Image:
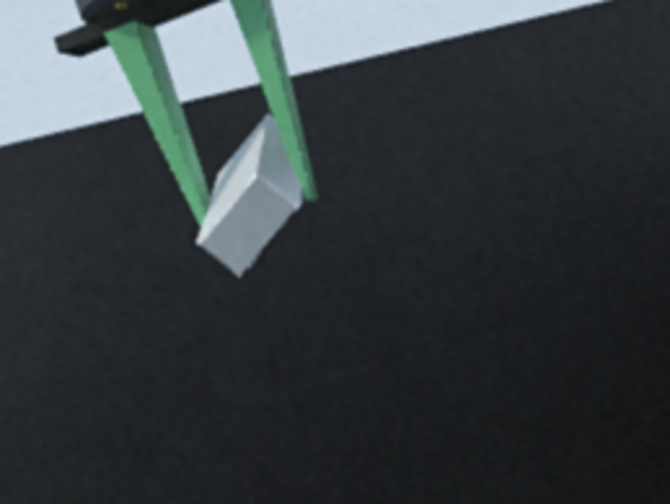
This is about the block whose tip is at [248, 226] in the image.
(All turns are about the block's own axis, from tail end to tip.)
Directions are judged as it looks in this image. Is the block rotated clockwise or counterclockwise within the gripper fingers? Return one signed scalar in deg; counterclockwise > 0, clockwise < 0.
29.0
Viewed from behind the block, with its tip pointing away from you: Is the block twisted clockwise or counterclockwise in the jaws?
clockwise
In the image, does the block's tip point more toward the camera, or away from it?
toward
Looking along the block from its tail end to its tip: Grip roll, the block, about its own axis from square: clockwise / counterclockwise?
clockwise
